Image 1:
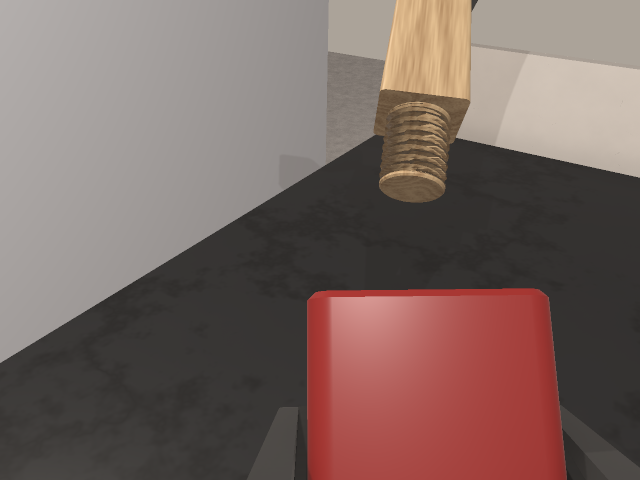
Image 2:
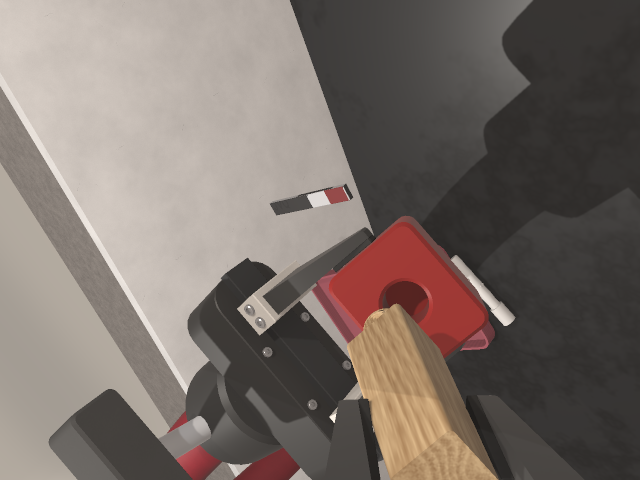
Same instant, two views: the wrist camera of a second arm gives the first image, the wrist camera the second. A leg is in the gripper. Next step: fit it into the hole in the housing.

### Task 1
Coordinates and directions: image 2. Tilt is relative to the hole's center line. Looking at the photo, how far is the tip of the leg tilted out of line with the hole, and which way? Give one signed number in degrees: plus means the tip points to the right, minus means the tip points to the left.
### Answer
-10°
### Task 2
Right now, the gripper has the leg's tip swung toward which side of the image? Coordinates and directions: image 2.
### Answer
Left
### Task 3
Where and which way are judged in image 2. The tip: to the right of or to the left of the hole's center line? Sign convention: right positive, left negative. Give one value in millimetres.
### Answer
-6
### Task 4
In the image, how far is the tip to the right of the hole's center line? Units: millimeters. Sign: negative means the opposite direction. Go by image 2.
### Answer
-6
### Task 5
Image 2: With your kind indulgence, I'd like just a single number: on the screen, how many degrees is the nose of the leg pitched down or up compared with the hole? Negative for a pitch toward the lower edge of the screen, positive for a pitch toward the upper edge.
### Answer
+2°
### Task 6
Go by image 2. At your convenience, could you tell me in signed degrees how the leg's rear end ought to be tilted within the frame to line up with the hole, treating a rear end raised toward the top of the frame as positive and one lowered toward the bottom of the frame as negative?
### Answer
+2°
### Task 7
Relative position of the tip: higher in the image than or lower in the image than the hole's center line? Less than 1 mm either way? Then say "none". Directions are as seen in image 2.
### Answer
Lower
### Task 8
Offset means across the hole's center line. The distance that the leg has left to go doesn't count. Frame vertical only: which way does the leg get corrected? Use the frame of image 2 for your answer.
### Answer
Toward the top
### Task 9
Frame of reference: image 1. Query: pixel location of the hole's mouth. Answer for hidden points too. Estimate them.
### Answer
(416, 301)
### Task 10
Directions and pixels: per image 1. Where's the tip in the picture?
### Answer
(411, 189)
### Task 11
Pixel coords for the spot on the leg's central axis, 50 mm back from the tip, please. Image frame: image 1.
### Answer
(429, 16)
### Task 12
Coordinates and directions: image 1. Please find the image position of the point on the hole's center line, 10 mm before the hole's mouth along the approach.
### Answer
(414, 259)
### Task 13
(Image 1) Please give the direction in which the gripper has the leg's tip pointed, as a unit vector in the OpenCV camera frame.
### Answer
[-0.14, 0.93, -0.33]
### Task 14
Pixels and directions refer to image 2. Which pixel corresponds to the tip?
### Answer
(386, 330)
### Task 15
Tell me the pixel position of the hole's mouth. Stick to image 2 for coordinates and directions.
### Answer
(405, 304)
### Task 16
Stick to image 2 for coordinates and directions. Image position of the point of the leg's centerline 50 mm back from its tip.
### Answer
(409, 388)
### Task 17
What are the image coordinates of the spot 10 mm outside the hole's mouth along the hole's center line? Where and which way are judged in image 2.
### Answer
(404, 310)
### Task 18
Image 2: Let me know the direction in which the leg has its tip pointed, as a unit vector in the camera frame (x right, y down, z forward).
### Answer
[-0.01, -0.14, 0.99]
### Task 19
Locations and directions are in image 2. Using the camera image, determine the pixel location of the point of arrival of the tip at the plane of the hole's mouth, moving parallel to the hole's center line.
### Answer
(390, 313)
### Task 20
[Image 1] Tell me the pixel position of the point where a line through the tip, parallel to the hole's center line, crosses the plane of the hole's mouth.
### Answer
(416, 297)
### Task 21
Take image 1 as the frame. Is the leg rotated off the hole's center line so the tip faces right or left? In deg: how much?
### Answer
Left, 8°
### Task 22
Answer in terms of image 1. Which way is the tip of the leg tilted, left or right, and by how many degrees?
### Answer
Left, 8 degrees
